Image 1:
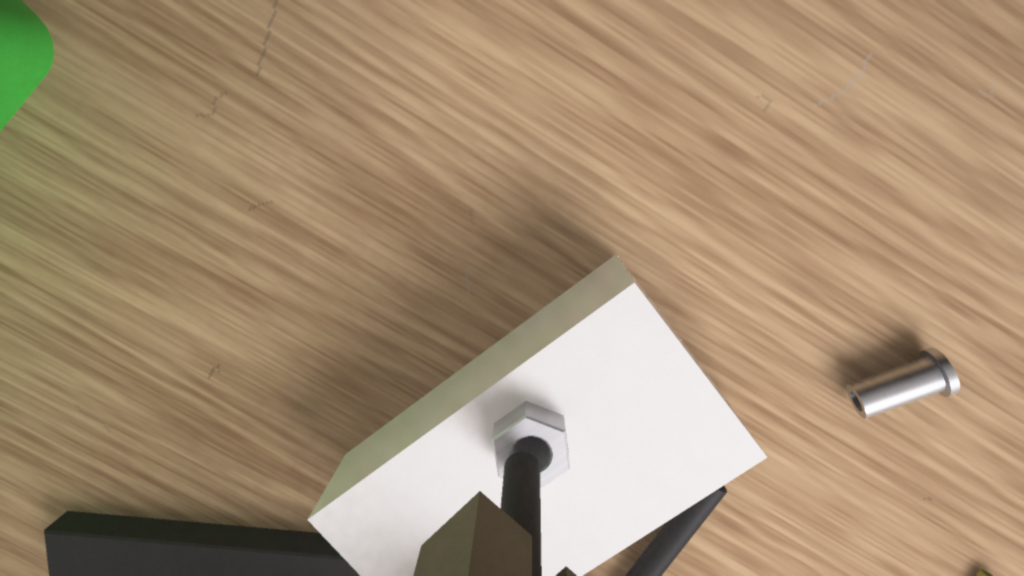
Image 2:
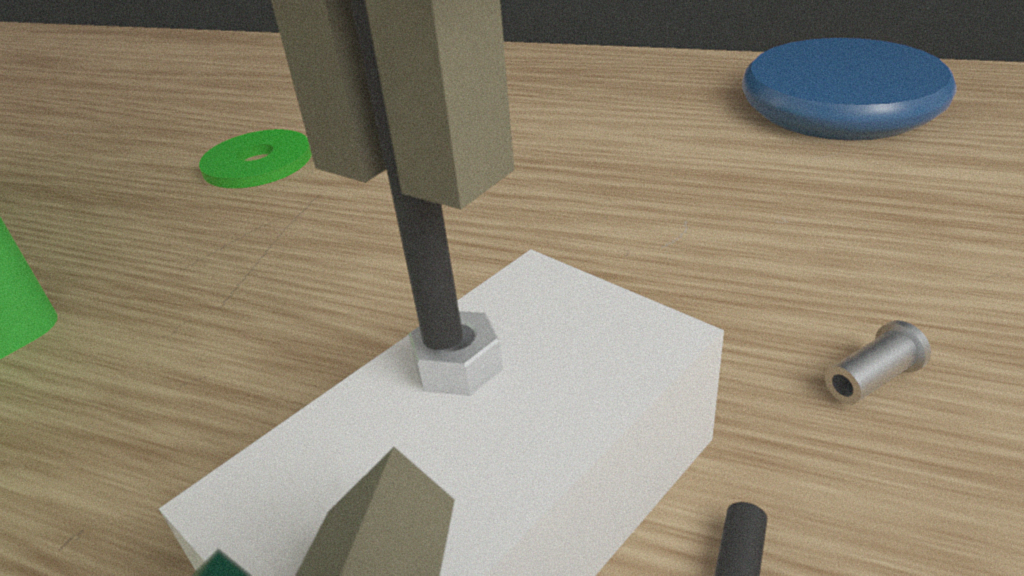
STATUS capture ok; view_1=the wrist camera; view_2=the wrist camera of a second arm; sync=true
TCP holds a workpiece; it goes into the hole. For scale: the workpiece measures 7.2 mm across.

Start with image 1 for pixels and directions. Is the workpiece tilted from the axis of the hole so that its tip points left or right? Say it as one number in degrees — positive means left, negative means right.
0
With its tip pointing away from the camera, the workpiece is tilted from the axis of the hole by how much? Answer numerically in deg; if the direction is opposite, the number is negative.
0
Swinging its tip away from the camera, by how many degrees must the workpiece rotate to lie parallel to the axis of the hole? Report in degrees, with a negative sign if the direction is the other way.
0
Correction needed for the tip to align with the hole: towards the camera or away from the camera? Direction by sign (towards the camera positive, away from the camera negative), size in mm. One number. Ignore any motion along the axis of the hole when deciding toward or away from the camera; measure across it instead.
2.0
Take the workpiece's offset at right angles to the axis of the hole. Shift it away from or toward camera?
Toward
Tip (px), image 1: (522, 468)
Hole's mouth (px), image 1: (531, 454)
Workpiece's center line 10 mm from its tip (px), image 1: (521, 495)
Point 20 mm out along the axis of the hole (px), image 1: (530, 512)
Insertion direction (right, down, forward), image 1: [0.03, -0.24, 0.97]
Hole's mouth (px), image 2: (452, 335)
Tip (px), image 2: (442, 336)
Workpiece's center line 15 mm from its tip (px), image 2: (429, 266)
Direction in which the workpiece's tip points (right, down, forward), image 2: [0.09, 0.80, 0.59]
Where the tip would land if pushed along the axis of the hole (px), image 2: (444, 344)
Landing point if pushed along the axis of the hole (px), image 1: (522, 463)
